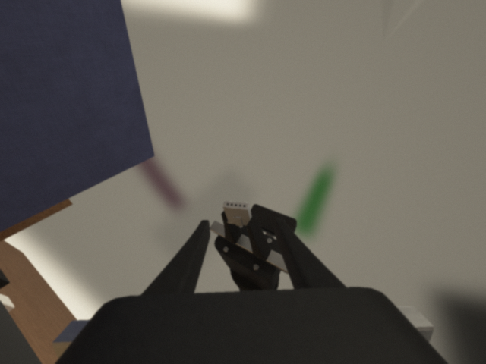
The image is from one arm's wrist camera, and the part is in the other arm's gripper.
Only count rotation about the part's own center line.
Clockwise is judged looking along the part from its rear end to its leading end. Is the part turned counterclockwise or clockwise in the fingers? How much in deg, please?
20 deg clockwise
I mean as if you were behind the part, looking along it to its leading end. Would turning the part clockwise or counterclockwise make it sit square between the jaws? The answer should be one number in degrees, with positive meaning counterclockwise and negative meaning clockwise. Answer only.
20
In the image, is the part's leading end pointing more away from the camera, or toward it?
toward
